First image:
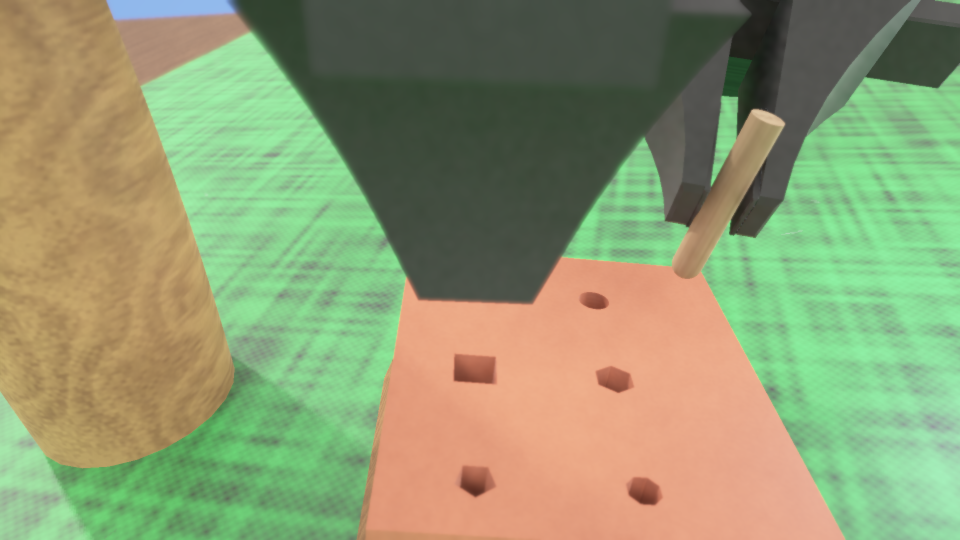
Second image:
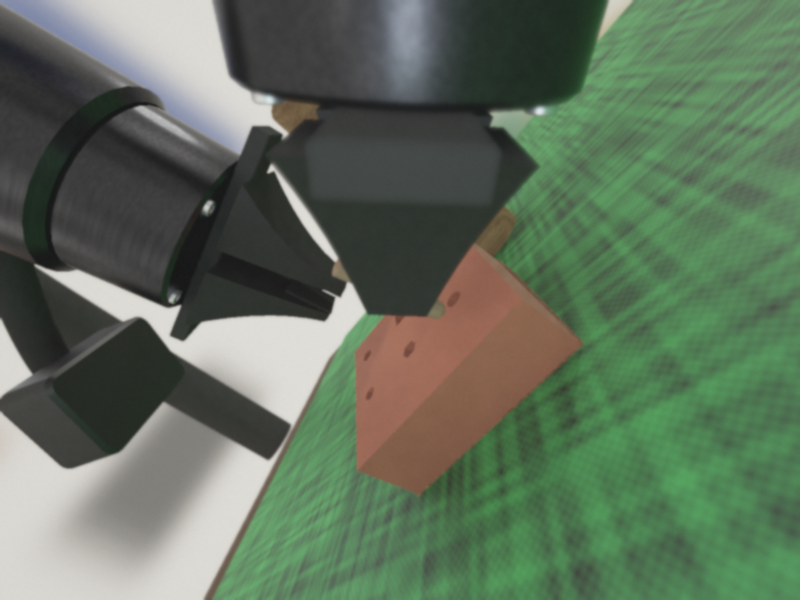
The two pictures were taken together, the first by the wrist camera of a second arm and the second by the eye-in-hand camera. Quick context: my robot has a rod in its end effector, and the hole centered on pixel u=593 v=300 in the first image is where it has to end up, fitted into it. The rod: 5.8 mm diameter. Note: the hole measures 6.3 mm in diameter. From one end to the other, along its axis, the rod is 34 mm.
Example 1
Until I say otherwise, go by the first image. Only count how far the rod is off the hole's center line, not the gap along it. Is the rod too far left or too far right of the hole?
right
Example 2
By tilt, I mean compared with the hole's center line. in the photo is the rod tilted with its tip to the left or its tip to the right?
left
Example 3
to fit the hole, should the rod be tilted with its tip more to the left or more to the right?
right
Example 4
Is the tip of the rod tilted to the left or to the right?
The tip is tilted to the left.
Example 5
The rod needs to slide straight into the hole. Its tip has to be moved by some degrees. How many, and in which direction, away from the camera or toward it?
2 degrees, toward the camera.
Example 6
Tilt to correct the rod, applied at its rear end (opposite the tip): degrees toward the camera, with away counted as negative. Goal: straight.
-2°
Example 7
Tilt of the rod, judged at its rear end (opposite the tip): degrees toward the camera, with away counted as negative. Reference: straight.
2°
